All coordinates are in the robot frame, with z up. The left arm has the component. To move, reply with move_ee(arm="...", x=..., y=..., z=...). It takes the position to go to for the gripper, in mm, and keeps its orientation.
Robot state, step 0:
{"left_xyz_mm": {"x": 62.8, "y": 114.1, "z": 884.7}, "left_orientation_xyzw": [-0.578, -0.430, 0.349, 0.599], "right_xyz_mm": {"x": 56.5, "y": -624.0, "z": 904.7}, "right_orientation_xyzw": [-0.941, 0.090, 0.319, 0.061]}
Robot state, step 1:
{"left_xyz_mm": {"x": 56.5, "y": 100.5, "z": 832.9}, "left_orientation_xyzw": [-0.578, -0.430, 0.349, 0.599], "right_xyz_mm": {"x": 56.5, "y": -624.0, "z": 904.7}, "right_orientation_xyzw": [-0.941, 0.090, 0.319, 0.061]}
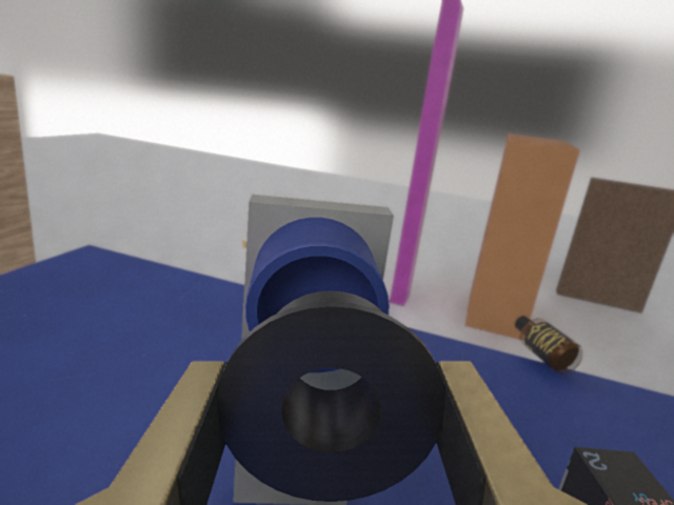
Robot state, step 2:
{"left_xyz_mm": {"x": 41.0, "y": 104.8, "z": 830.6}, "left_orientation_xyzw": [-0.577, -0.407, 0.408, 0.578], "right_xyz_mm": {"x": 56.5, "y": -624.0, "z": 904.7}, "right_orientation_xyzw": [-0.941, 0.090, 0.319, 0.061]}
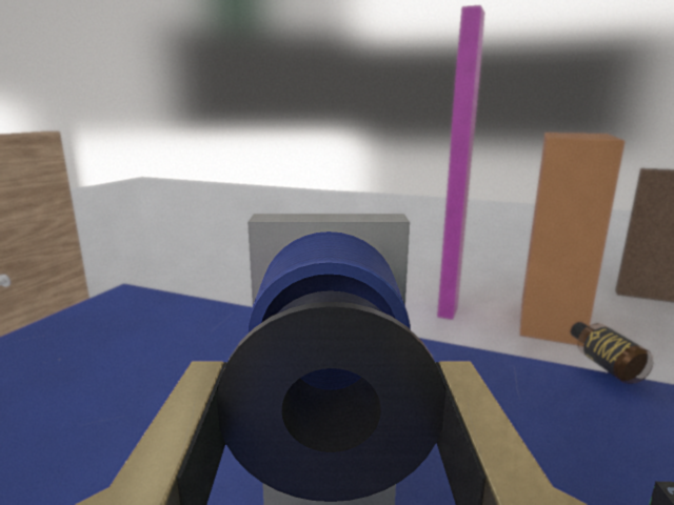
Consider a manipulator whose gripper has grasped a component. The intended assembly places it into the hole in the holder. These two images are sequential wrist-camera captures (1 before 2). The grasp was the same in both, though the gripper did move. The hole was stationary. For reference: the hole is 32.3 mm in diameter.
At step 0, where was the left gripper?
{"x": 62.8, "y": 114.1, "z": 884.7}

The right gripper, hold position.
move_ee(arm="right", x=56.5, y=-624.0, z=904.7)
